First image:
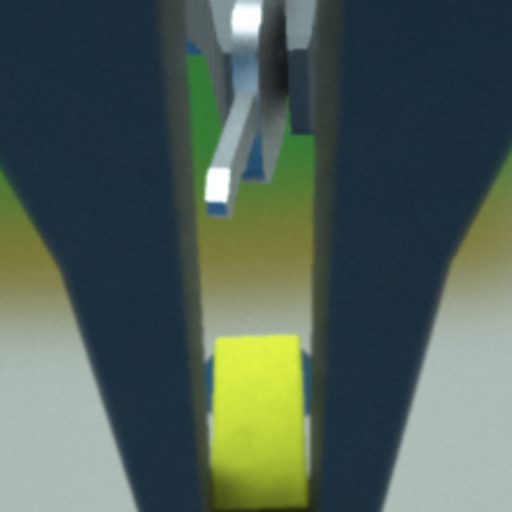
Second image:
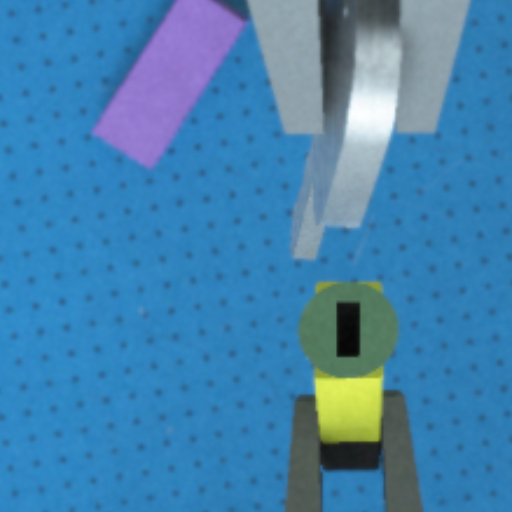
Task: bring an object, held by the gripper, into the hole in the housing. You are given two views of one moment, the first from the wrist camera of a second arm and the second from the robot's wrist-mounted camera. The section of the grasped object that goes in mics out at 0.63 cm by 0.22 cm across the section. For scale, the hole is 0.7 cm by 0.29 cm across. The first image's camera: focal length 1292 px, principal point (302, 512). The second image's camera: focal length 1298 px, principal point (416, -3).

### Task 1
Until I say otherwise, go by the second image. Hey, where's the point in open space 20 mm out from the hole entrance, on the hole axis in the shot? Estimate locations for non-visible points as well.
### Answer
(346, 258)
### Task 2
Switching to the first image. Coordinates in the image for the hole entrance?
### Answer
(260, 386)
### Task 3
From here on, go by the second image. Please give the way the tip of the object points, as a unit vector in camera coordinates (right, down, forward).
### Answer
[-0.19, 0.60, 0.78]
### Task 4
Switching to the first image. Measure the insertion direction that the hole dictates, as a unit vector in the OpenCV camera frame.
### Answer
[0.03, 0.70, -0.71]
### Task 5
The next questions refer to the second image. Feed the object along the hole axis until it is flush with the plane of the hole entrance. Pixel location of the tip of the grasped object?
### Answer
(310, 350)
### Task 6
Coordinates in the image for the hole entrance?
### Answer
(348, 329)
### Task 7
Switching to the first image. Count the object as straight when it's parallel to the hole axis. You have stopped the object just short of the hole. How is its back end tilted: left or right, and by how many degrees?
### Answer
Right, 9°
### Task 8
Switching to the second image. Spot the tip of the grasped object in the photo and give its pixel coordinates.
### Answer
(301, 243)
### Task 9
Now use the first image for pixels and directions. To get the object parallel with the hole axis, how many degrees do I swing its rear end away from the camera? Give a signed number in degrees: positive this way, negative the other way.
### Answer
0
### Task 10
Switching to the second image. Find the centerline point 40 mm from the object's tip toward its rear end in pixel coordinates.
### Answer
(362, 14)
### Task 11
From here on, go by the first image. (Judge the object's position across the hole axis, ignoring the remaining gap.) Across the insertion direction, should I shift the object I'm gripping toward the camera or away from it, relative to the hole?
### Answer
I should shift it away from the camera.
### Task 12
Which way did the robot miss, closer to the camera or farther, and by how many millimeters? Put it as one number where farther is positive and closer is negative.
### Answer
-2.4 mm
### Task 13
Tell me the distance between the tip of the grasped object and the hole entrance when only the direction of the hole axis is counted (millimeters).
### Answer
29.5 mm
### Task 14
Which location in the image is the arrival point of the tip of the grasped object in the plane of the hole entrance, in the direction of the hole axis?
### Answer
(212, 367)
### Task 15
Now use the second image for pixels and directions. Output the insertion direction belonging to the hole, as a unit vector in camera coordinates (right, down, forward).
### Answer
[-0.03, 0.59, 0.80]
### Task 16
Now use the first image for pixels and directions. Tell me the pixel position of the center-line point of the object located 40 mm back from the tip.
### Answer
(267, 56)
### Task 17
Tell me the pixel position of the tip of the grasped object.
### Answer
(216, 207)
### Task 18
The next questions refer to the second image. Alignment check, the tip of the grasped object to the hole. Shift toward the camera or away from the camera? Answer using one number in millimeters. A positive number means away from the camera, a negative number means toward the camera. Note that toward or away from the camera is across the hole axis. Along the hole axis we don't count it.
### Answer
2.4
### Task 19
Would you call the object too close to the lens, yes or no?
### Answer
Yes
